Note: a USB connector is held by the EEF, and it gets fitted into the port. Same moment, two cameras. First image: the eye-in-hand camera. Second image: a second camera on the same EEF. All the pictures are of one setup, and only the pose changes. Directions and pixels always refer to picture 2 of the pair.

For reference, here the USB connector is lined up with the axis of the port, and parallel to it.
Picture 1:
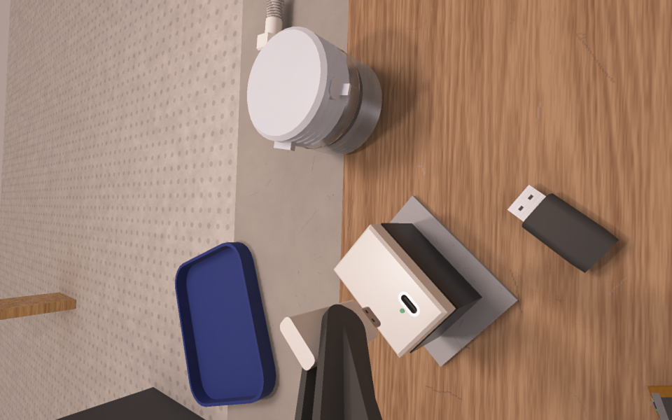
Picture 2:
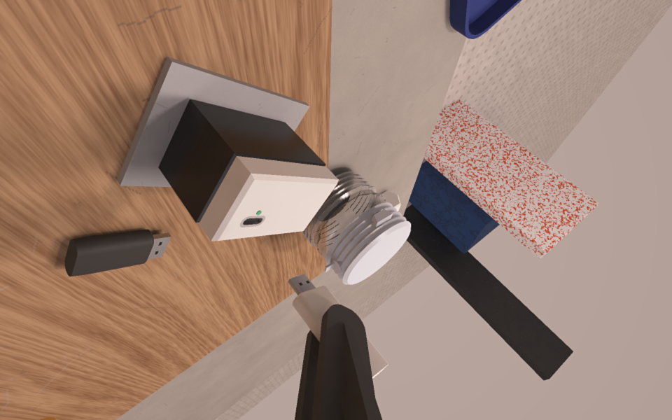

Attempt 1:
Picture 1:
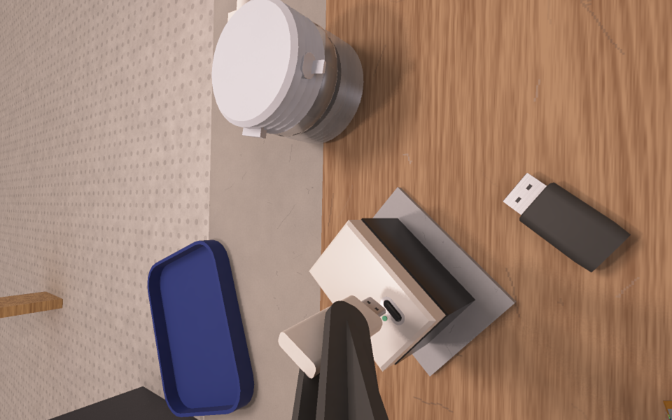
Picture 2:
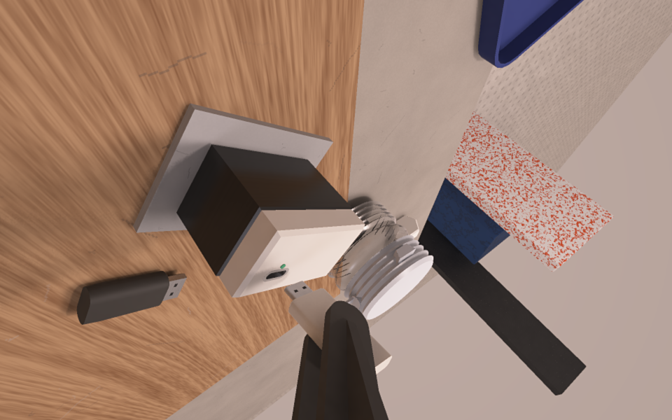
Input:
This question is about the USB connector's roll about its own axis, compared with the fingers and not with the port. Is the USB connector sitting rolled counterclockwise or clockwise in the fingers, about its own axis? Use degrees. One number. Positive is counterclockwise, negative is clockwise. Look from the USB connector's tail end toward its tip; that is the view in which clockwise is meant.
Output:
+13

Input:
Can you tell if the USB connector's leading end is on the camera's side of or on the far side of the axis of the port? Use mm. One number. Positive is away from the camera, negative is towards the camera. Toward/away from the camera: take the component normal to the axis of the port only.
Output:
+3.0

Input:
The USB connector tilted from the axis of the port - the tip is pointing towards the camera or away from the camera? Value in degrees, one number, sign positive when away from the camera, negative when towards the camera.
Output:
+10

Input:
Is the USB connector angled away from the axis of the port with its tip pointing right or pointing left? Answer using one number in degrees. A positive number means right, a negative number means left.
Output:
-6

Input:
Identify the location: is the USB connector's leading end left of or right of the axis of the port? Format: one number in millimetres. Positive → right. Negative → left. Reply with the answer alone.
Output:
+2.5

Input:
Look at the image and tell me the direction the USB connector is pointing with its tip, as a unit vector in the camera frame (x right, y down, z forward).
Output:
[-0.66, -0.52, 0.54]
